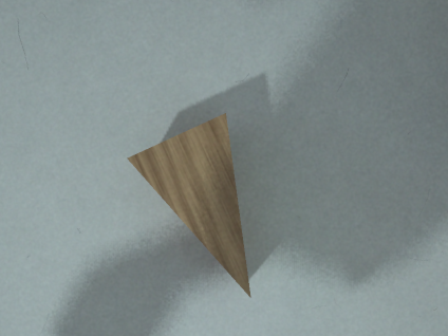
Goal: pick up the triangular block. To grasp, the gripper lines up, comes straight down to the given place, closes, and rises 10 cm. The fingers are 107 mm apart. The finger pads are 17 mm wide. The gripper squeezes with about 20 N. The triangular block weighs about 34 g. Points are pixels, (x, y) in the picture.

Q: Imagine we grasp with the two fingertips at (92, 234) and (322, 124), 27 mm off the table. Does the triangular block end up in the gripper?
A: Yes
